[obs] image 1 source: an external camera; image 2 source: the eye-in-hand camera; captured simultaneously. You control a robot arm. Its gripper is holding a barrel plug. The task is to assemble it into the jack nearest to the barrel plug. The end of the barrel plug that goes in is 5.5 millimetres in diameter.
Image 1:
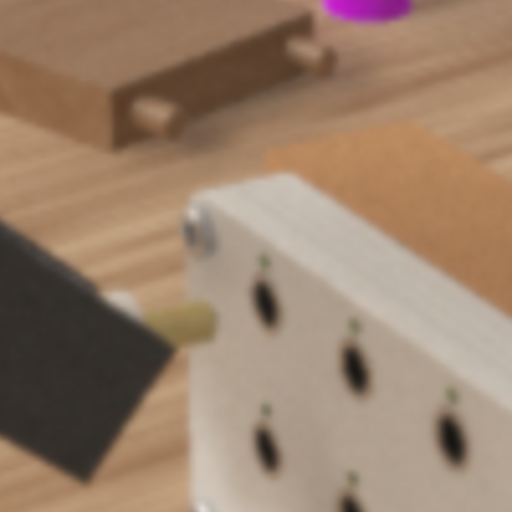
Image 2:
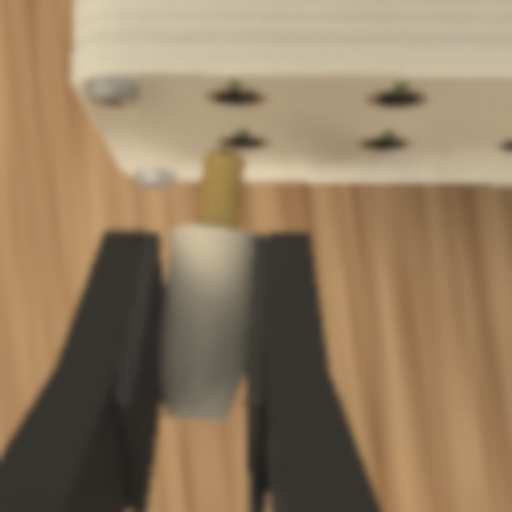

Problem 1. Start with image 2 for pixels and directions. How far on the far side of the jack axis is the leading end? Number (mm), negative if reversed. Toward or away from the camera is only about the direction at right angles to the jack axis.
1.1
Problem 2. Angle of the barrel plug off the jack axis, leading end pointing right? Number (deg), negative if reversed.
5
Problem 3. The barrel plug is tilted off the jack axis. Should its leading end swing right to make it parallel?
no
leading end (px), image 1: [212, 319]
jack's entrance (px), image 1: [266, 304]
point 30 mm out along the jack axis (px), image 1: [56, 357]
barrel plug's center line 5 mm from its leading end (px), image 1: [176, 327]
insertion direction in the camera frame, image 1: [0.81, -0.32, 0.49]
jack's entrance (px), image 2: [236, 97]
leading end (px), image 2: [225, 152]
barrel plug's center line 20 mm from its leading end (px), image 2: [208, 303]
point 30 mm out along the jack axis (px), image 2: [232, 324]
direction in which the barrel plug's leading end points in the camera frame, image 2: [0.10, -0.99, 0.10]
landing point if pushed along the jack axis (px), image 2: [226, 99]
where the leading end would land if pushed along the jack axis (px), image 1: [260, 307]
